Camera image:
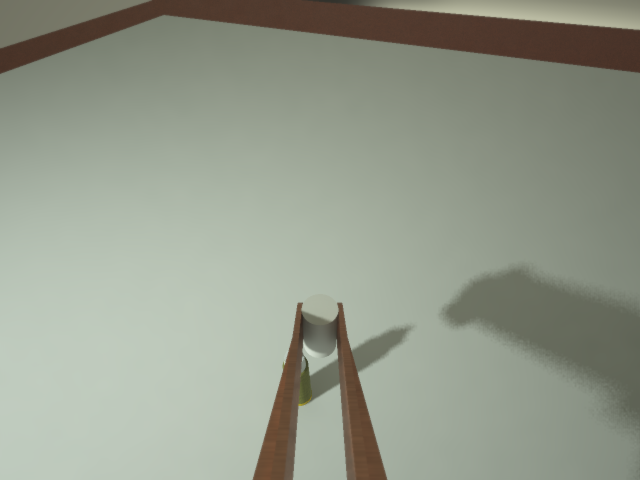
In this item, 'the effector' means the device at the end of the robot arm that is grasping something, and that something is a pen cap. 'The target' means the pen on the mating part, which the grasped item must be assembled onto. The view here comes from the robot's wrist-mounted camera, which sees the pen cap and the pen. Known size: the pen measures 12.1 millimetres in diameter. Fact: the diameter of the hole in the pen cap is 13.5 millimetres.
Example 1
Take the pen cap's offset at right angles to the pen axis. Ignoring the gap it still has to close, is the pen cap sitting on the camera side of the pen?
Yes
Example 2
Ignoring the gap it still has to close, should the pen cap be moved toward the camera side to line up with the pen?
No
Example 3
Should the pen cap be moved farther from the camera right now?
Yes
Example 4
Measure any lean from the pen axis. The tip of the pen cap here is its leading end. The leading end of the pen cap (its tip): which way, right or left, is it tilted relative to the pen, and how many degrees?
Left, 2°
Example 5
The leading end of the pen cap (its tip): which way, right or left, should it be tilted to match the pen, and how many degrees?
Right, 2°
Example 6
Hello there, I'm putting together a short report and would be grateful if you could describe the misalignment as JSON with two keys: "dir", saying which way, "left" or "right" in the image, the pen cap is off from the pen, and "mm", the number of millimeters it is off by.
{"dir": "right", "mm": 14.6}
